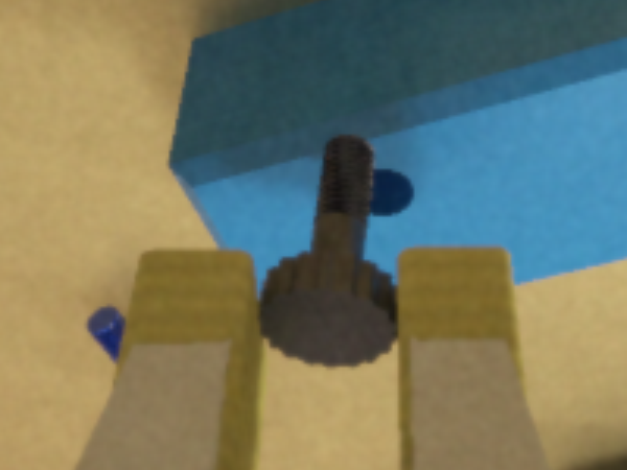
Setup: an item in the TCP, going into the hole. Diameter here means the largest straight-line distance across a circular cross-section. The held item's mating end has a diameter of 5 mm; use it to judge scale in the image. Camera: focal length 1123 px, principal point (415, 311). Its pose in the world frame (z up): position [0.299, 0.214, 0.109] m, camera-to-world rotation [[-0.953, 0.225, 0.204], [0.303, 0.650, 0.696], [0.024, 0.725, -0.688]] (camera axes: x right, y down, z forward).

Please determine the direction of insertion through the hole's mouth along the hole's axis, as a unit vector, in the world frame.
[0.00, 0.00, -1.00]
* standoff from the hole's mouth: 0.5 mm

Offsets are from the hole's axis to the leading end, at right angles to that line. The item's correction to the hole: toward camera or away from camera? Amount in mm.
Away from camera, 5.6 mm.
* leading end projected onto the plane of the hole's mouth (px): (350, 147)

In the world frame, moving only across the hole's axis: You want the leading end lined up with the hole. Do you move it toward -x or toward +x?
-x
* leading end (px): (350, 151)

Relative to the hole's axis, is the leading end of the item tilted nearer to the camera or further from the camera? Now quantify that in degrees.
8° nearer

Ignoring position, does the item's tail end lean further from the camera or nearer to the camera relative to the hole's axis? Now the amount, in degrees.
8° further

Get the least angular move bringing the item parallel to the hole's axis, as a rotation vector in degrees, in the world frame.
[6, -7, 0]
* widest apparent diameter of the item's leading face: 51 px
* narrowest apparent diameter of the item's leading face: 35 px
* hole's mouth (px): (382, 193)
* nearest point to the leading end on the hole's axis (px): (382, 196)
